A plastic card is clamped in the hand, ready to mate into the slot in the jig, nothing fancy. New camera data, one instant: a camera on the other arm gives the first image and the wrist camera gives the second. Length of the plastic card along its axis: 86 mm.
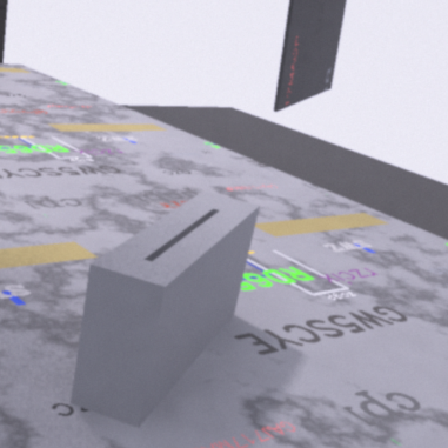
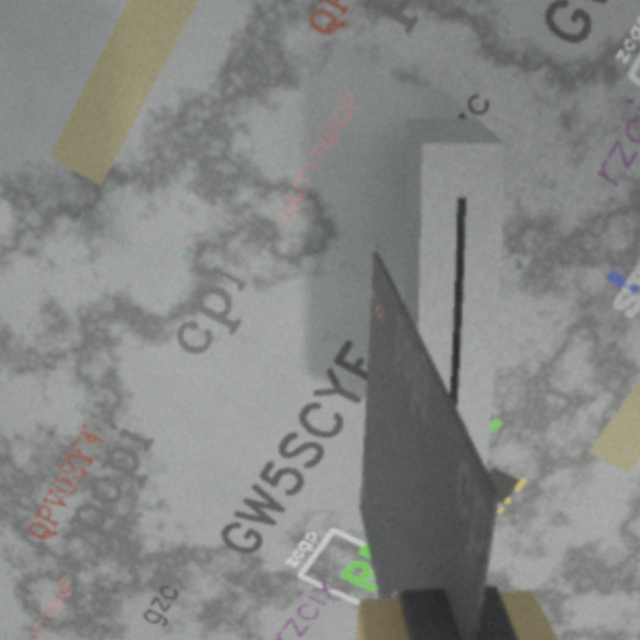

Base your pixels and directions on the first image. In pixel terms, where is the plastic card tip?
[305, 99]
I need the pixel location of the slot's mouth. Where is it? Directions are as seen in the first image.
[185, 232]
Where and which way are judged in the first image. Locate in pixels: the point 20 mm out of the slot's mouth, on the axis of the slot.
[200, 157]
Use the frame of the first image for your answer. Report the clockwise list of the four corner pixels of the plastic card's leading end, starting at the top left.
[274, 111], [326, 89], [330, 89], [278, 111]
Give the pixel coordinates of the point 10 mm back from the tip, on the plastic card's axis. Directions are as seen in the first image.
[312, 54]
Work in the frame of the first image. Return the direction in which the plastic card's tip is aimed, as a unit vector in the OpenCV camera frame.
[-0.07, 0.90, 0.43]
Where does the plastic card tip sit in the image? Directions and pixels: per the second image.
[368, 387]
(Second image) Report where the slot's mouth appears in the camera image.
[457, 314]
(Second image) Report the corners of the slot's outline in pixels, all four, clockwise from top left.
[457, 198], [466, 198], [456, 421], [448, 421]
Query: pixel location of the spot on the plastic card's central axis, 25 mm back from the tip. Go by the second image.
[388, 448]
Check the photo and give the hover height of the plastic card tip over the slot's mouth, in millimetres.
39
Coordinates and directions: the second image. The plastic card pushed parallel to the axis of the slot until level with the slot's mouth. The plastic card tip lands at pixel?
[361, 316]
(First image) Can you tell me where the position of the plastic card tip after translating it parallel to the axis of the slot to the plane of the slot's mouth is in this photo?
[266, 254]
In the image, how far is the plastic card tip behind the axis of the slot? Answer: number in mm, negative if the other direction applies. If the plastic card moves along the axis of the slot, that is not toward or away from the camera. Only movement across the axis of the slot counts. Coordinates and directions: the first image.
-5
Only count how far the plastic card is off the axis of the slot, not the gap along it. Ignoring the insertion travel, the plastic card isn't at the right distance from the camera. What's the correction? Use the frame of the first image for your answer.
Move it farther from the camera.
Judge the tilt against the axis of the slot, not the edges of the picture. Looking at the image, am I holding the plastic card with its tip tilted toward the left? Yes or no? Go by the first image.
No
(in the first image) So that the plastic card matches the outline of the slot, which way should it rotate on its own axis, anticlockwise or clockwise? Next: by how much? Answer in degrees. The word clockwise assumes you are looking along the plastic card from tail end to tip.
1.9° anticlockwise
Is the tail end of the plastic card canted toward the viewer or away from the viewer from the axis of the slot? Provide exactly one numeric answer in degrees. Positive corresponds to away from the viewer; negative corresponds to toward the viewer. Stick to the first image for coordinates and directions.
1.1
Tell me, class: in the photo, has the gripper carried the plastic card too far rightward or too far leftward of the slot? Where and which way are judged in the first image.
It has carried it too far rightward.
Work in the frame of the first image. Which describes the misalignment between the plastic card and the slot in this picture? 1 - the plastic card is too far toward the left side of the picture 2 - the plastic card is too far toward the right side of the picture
2
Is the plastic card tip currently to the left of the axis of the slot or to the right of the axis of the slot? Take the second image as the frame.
Left
